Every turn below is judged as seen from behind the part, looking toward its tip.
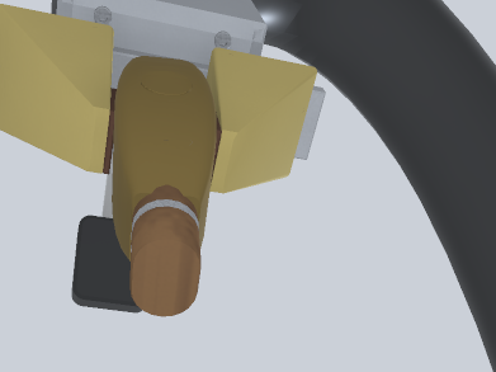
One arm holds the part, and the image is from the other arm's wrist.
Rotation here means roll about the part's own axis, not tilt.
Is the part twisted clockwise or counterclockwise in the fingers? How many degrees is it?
5 deg clockwise
